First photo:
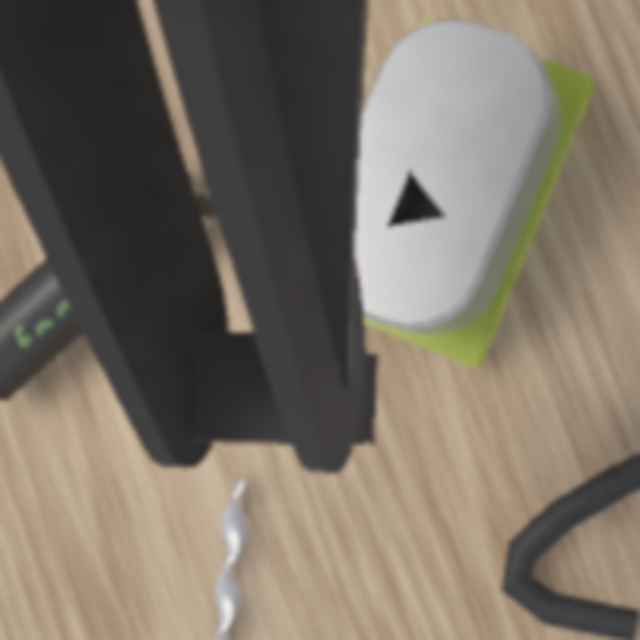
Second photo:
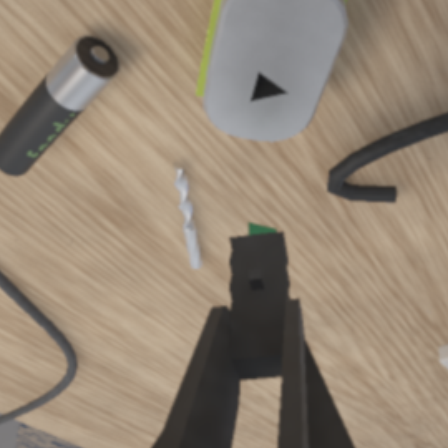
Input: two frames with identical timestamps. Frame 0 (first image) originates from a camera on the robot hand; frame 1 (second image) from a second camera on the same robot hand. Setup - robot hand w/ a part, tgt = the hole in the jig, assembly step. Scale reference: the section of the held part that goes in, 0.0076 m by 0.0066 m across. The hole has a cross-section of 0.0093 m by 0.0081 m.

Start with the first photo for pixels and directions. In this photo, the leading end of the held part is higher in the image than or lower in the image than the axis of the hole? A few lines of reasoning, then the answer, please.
Tip at [337, 399], hole at [413, 204]
Gap along the axis ≈ 18.9 mm
Pushed straight in, it lands at [373, 398]
Its miss has a component of 193.4 px toward the bottom of the picture
Scale that way ≈ 6.93 px/mm
Offset = 193.4 / 6.93 = 27.9 mm
Answer: Lower
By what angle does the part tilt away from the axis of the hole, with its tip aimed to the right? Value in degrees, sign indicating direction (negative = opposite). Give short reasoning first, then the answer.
Tip at [337, 399]
30 mm back along its center line: [270, 389]
If it were straight, that would be at [257, 401]
The difference has a component of 12.6 px to the right
At about 8.95 px/mm, that's 12.6 / 8.95 = 1.4 mm
Its back end leans asin(1.4 / 30) = 3° that way, so its tip points to the left
Answer: -3
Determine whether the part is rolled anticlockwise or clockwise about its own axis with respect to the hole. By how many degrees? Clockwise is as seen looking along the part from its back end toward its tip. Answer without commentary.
20° anticlockwise
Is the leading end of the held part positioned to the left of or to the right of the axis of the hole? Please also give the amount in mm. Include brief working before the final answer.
Tip at [337, 399], hole at [413, 204]
Gap along the axis ≈ 18.9 mm
Pushed straight in, it lands at [373, 398]
Its miss has a component of 39.3 px to the left
Scale that way ≈ 6.71 px/mm
Offset = 39.3 / 6.71 = 5.9 mm
Answer: 5.9 mm left
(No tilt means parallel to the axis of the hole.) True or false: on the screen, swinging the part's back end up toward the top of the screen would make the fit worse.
True
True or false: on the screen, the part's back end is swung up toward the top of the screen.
True
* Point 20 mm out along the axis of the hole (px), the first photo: [380, 180]
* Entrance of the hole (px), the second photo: [265, 89]
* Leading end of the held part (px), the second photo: [259, 230]
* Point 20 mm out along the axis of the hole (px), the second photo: [264, 151]
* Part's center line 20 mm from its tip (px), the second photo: [261, 299]
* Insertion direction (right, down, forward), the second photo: [-0.01, -0.83, 0.55]
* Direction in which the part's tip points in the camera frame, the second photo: [-0.05, -0.81, 0.59]
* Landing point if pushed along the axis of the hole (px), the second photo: [260, 172]
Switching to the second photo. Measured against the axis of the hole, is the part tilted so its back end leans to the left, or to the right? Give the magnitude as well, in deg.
2° right
